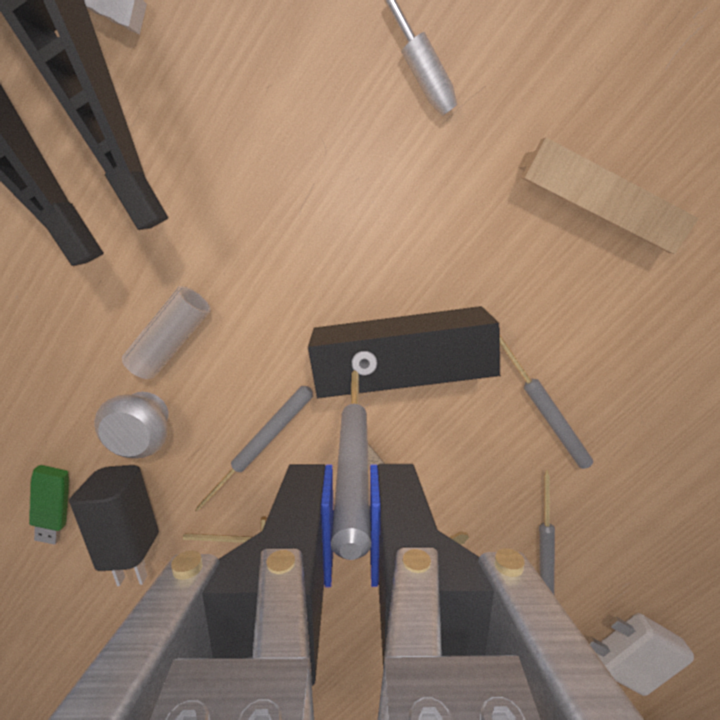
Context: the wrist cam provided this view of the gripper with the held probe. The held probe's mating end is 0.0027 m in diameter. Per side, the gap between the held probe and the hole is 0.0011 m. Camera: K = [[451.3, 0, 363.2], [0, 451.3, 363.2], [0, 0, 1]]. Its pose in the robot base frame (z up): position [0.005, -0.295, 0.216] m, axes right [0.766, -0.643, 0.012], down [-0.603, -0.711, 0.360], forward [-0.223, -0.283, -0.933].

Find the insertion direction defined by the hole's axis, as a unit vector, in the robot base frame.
[0.00, 0.00, -1.00]
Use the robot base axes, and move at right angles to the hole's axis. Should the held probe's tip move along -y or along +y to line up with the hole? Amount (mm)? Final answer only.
2.4 mm -y
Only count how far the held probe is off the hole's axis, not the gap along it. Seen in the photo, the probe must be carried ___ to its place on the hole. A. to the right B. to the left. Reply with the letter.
A
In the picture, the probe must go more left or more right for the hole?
More right
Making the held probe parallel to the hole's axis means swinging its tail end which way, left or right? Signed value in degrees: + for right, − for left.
+0.3
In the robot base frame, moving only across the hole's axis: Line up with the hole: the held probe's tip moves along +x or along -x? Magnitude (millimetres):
3.1 mm +x
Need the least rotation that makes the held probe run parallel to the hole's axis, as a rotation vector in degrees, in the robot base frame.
[0, 0, 0]
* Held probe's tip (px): (355,370)
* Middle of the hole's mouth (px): (364,363)
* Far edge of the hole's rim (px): (364,368)
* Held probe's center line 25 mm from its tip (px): (354,395)
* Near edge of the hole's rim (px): (364,358)
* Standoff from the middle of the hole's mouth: 7.2 mm
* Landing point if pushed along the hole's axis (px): (355,364)
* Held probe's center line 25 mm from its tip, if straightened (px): (355,395)
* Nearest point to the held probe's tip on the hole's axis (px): (364,369)
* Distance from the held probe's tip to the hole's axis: 3.9 mm
